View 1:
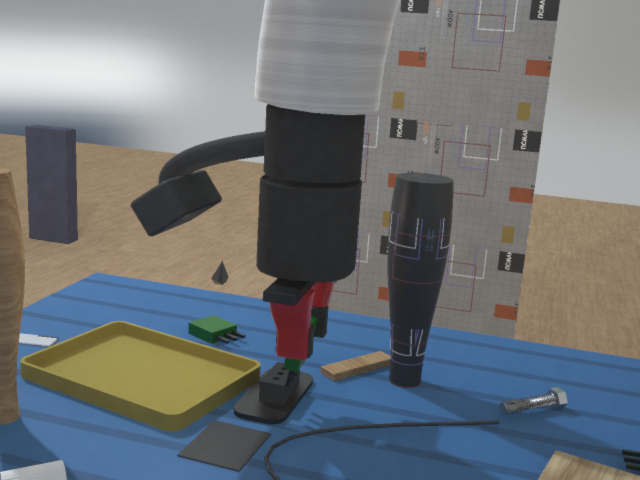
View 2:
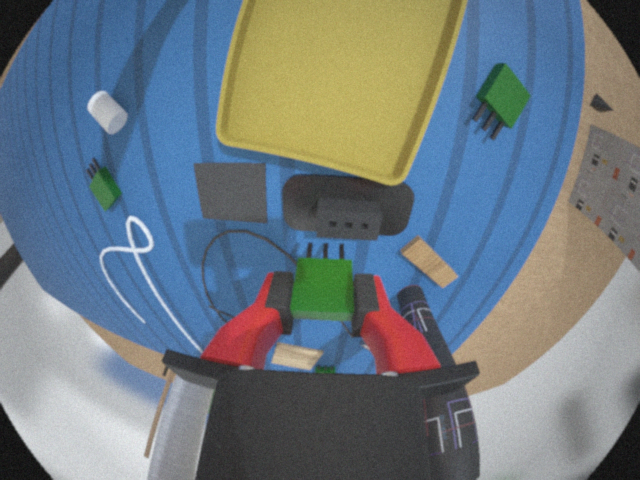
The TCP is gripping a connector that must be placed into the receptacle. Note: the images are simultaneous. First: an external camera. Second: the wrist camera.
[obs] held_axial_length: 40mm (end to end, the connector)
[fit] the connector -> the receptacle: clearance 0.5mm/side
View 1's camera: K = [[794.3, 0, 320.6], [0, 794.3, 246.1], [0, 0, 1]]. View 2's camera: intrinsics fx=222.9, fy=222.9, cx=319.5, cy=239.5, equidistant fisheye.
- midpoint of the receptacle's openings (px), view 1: (280, 373)
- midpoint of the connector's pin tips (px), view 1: (291, 380)
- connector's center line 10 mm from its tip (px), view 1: (295, 365)
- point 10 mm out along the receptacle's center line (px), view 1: (281, 358)
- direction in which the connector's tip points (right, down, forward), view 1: [-0.23, 0.92, 0.31]
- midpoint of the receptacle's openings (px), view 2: (348, 226)
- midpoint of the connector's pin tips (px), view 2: (326, 244)
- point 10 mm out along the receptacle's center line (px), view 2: (350, 237)
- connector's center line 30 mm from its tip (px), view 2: (323, 295)
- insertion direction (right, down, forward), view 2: [0.04, -0.59, 0.81]
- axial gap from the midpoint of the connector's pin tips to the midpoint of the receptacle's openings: 2.0 mm
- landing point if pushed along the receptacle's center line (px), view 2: (326, 242)
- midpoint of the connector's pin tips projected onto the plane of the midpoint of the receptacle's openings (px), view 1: (291, 383)
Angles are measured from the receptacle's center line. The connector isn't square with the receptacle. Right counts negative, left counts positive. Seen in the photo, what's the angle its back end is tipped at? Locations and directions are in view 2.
2°
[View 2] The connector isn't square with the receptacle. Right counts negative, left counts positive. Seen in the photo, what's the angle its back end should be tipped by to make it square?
-2°
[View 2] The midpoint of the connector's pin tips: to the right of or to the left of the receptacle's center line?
left
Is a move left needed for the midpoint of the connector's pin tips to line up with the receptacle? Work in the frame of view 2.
no
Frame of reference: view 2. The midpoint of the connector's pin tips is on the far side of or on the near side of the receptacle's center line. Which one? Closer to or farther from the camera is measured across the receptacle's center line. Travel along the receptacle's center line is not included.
far side
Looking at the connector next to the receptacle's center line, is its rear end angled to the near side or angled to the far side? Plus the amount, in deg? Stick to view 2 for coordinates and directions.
far side, 10°
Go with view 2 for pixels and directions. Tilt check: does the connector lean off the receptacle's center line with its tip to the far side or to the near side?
near side
